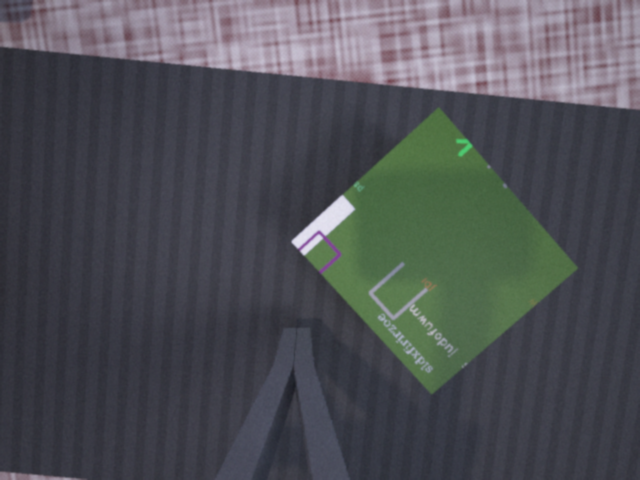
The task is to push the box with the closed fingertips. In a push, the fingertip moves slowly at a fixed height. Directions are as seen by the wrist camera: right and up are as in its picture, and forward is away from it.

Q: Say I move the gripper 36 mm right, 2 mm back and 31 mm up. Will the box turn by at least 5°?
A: No.

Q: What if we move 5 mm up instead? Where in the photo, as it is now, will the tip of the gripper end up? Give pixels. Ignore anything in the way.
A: (297, 329)

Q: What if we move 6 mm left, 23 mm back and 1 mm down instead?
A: (274, 367)

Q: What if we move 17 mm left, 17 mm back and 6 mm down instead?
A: (248, 371)

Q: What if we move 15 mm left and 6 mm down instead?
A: (264, 354)
